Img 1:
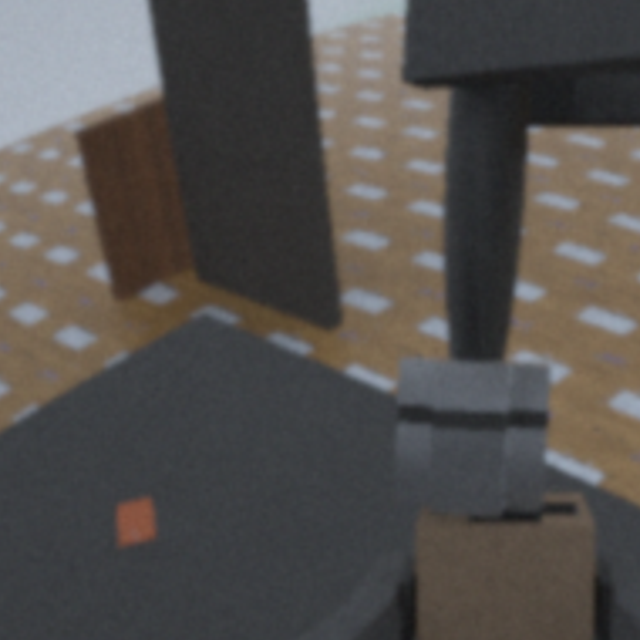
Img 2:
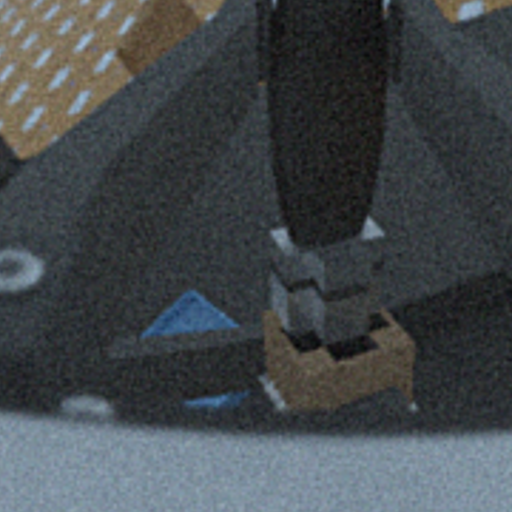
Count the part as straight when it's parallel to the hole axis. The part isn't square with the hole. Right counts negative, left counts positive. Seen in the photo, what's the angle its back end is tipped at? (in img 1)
-3°
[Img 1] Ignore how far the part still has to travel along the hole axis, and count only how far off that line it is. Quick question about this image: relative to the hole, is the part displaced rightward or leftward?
It's displaced leftward.
